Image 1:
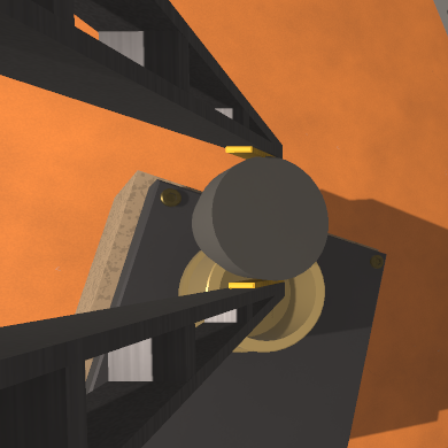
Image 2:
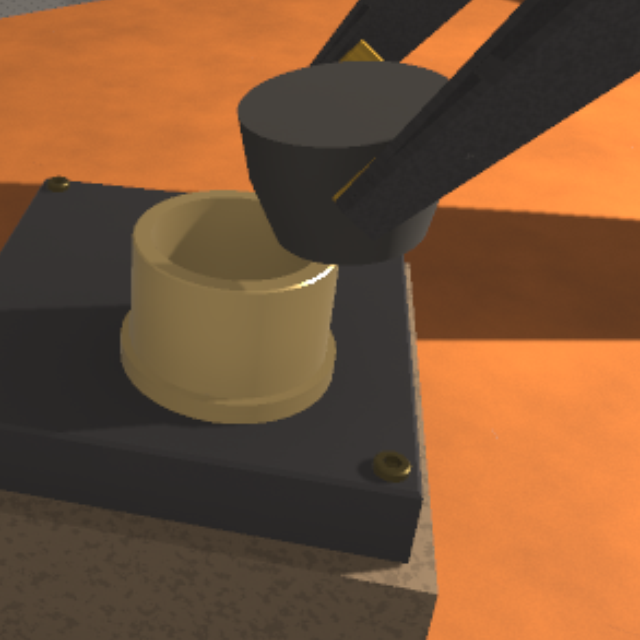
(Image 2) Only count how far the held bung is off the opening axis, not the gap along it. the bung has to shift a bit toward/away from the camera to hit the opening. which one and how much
away, 16 mm
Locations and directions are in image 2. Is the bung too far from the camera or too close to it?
Too close to the camera, by 16 mm.
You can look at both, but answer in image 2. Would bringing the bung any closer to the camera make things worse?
Yes
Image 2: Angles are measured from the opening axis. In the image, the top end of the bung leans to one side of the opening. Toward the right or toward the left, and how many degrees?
Toward the left, 9°
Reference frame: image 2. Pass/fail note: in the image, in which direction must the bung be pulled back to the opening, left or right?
Left
